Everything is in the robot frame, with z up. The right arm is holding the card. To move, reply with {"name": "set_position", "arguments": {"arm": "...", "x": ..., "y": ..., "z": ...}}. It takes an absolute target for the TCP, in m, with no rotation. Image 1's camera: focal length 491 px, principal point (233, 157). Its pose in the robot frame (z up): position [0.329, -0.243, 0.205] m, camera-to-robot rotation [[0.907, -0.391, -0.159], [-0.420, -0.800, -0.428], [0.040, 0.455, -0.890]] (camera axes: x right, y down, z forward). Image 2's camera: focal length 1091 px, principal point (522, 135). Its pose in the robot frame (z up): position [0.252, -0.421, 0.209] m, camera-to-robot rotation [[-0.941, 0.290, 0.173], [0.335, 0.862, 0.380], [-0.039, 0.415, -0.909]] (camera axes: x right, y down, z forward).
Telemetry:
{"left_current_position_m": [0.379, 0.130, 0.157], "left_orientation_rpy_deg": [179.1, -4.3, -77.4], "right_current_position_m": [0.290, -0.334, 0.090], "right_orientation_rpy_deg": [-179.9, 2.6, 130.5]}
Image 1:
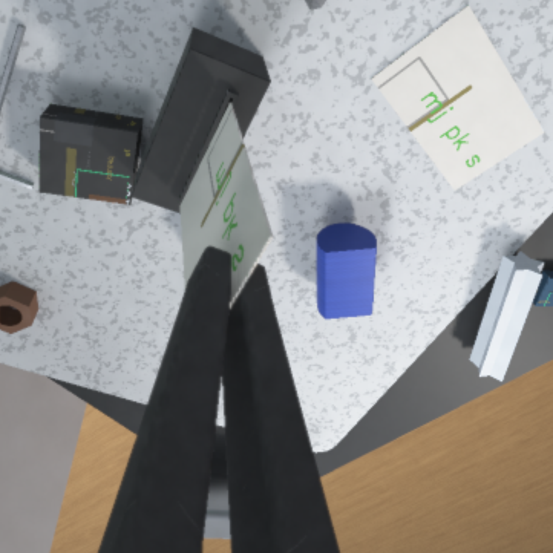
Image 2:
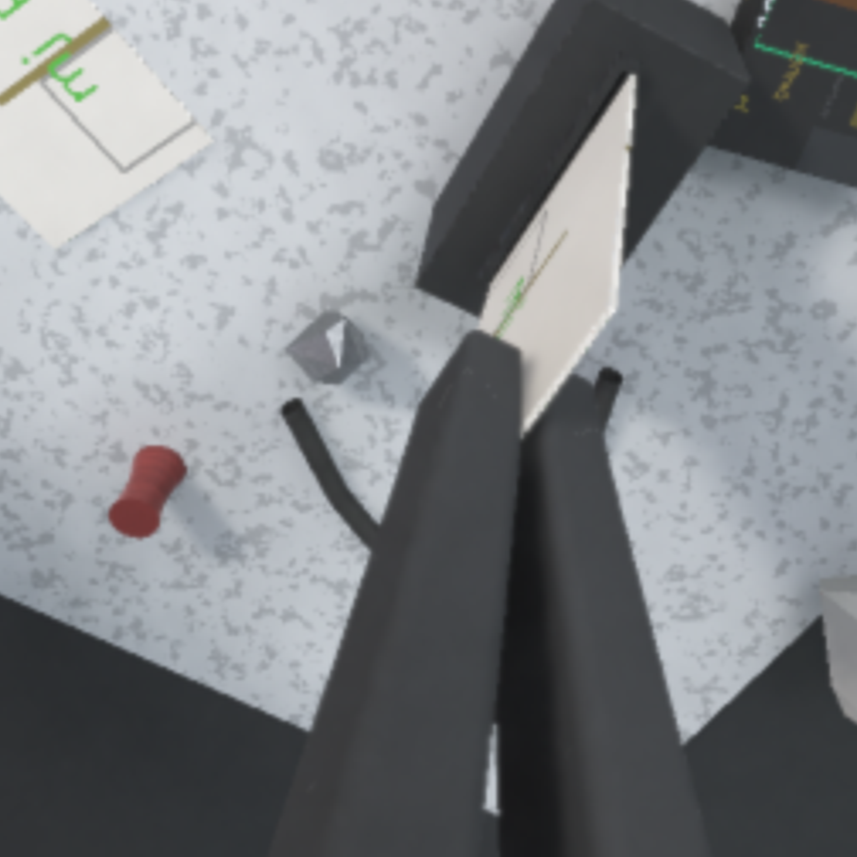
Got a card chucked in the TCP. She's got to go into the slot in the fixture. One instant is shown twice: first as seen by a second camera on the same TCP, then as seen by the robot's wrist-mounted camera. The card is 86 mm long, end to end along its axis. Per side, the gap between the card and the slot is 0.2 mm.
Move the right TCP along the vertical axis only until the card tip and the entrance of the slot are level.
{"name": "set_position", "arguments": {"arm": "right", "x": 0.290, "y": -0.334, "z": 0.088}}
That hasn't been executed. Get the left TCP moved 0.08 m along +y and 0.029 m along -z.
{"name": "set_position", "arguments": {"arm": "left", "x": 0.379, "y": 0.210, "z": 0.128}}
